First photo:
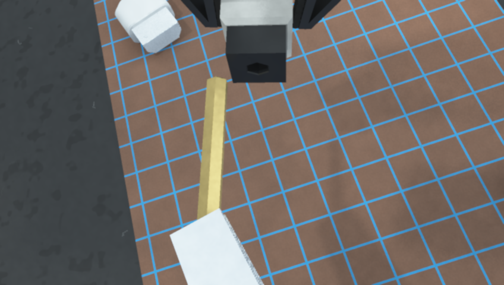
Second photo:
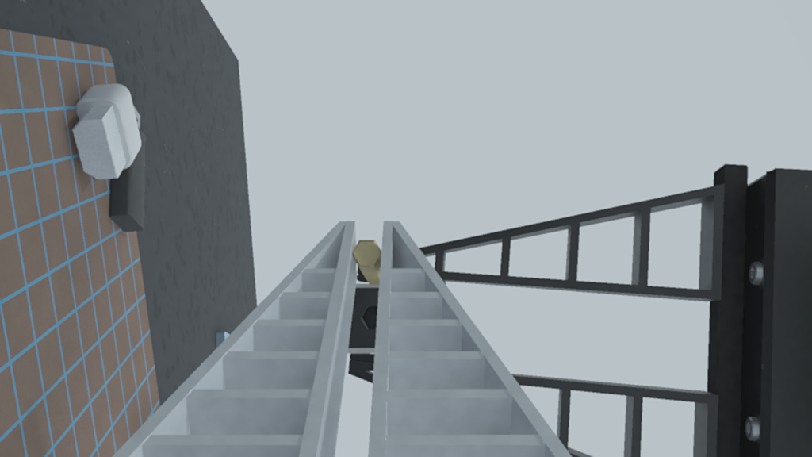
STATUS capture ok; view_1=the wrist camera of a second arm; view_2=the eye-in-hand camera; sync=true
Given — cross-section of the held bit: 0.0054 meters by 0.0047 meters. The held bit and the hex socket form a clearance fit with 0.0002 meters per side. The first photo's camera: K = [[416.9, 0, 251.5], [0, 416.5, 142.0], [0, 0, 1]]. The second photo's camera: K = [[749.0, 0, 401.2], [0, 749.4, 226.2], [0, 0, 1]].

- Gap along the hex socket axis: 3.3 mm
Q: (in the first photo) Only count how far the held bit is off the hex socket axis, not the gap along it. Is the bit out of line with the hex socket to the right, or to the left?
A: left
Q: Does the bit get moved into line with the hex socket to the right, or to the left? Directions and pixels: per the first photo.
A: right
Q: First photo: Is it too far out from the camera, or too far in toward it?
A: Too far out from the camera, 0.8 mm.
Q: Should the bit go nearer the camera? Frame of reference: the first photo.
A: Yes
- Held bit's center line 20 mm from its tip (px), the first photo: (212, 159)
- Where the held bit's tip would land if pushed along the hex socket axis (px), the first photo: (218, 68)
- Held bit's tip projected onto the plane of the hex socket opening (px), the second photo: (376, 276)
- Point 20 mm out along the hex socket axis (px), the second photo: (371, 316)
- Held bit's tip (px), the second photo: (375, 275)
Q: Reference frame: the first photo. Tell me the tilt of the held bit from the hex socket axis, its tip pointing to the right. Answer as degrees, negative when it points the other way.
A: 0
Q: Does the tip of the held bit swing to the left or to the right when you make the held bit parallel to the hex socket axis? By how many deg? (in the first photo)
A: 0°
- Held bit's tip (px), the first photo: (217, 80)
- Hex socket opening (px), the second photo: (374, 317)
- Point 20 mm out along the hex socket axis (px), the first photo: (255, 146)
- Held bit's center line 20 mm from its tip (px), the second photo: (372, 267)
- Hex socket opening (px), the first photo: (257, 69)
